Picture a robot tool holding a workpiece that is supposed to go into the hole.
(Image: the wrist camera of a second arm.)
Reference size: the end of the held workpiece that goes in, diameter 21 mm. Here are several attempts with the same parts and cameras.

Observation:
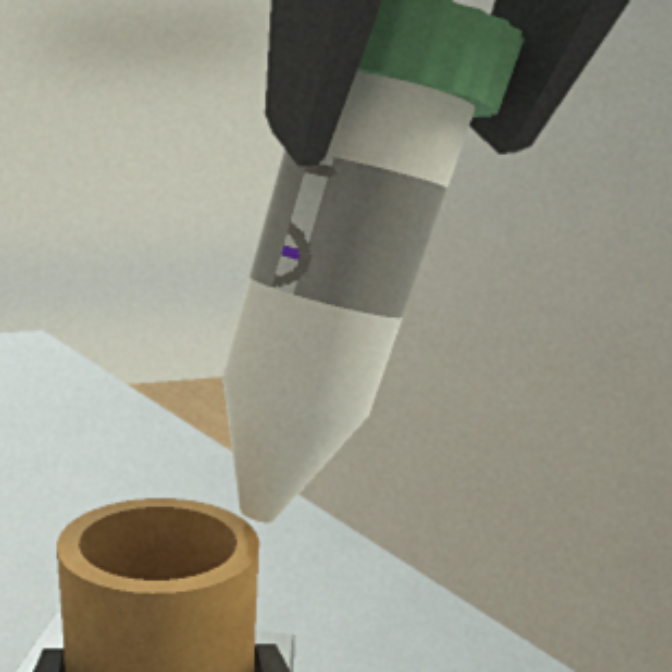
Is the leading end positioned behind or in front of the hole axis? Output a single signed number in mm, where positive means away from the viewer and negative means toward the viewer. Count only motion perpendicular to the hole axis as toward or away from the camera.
+6.2
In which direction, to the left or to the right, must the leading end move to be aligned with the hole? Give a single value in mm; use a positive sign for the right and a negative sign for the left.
-14.4
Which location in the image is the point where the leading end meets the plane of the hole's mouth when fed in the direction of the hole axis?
[256, 522]
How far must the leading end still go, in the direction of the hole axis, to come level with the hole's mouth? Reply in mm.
1.3 mm

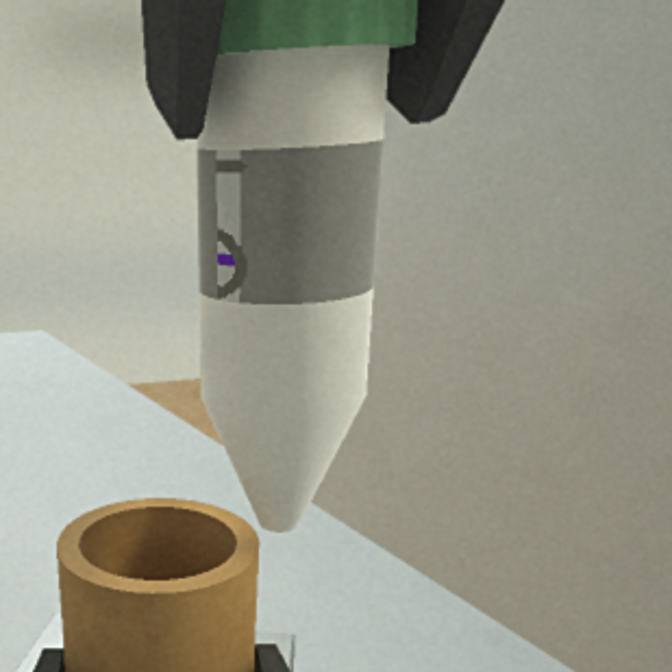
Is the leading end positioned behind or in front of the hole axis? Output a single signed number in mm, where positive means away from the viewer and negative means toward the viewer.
-1.0
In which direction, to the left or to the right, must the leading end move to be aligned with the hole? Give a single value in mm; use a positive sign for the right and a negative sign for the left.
-17.0
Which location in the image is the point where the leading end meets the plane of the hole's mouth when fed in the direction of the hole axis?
[277, 546]
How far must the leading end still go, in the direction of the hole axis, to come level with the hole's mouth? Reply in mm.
3.5 mm

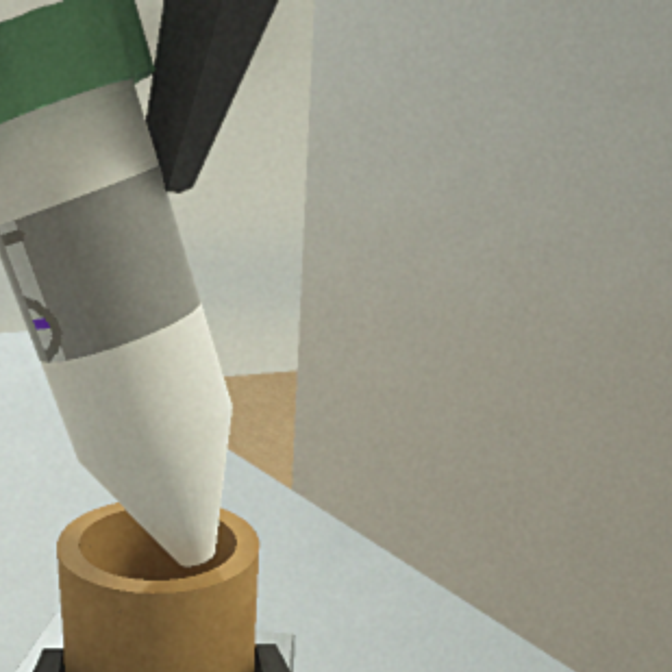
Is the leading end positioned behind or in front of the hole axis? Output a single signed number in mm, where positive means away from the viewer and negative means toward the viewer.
-6.4
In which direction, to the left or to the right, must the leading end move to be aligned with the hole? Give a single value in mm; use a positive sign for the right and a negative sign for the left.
-5.4
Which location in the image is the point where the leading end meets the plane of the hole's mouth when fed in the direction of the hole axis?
[196, 562]
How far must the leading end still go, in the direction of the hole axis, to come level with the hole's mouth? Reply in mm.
0.9 mm

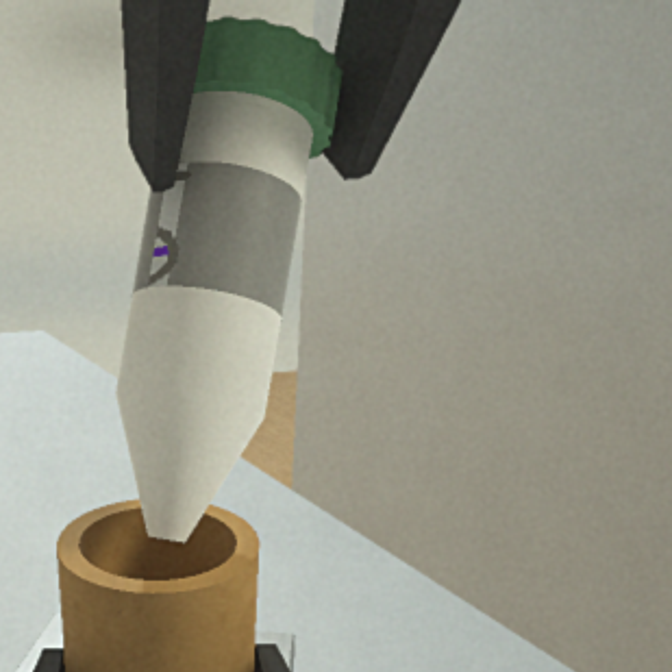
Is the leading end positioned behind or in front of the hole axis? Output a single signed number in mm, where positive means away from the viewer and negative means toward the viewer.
-3.0
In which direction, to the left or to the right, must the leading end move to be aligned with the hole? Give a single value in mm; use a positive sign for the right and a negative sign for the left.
-1.3
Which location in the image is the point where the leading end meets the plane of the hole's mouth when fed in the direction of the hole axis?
[166, 550]
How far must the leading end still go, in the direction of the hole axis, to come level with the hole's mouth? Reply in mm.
1.8 mm

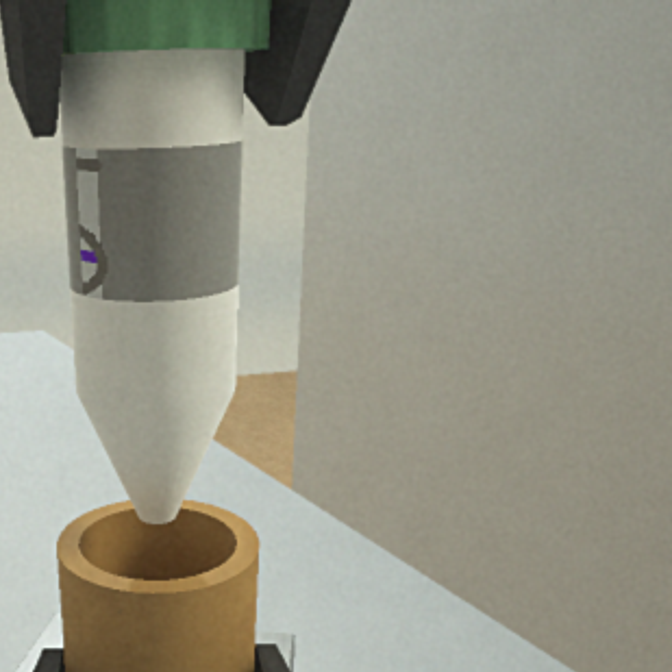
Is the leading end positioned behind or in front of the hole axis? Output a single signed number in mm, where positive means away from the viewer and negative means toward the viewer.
0.0
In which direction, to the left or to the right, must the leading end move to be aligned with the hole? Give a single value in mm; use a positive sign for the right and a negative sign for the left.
0.0
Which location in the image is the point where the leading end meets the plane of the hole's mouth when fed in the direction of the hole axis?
[157, 540]
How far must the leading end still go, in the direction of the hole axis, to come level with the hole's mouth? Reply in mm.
4.0 mm

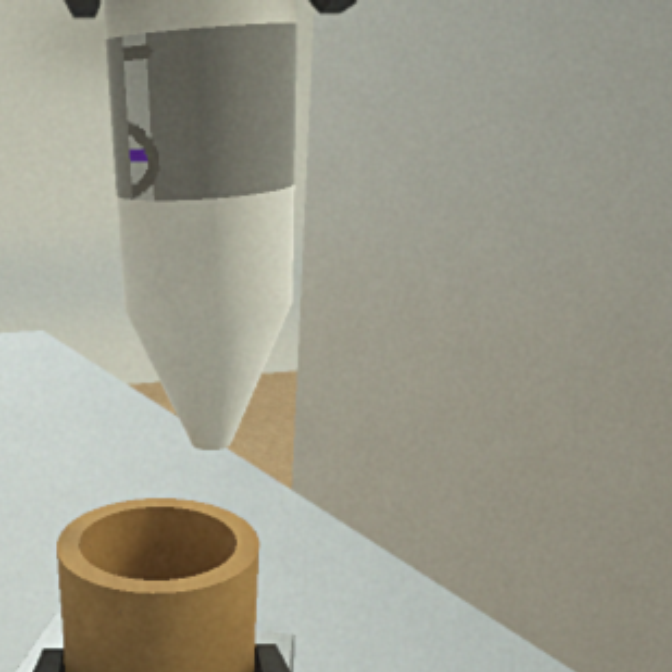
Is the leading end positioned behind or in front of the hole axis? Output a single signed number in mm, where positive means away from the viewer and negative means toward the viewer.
-0.3
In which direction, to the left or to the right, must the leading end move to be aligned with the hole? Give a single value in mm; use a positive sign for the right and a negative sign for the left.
-7.5
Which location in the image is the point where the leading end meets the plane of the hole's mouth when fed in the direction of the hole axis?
[209, 541]
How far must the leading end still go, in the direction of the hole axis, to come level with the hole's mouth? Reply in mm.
15.0 mm

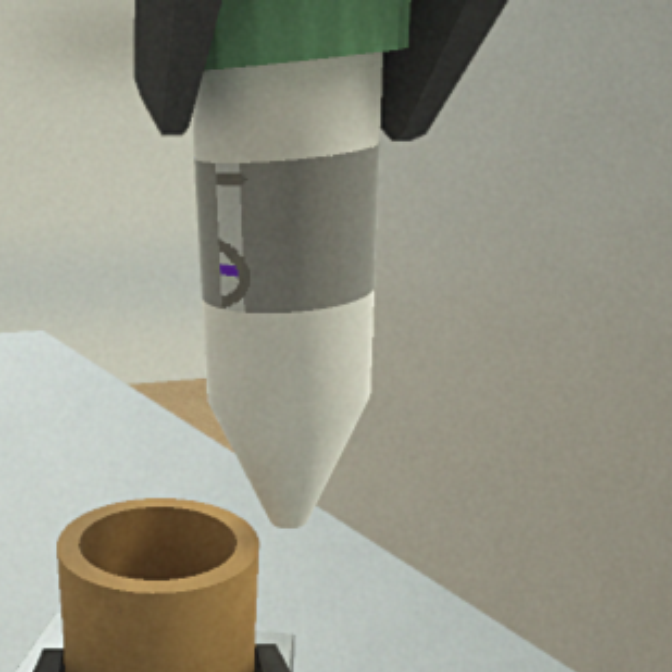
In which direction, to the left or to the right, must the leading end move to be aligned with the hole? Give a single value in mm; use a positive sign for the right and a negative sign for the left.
-18.5
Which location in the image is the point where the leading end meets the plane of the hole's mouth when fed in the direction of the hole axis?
[287, 538]
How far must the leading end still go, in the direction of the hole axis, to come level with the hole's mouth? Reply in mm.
3.0 mm

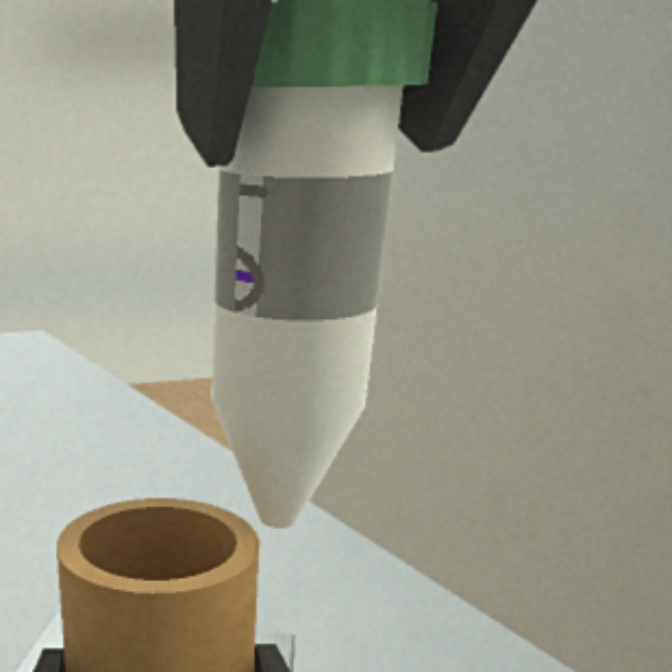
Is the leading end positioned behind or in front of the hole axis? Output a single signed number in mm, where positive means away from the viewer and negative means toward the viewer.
+7.0
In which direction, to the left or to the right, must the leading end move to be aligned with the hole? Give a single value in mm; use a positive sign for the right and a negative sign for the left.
-17.4
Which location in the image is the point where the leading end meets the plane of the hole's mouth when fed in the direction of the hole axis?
[277, 521]
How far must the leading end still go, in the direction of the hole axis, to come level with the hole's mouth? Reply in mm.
0.2 mm
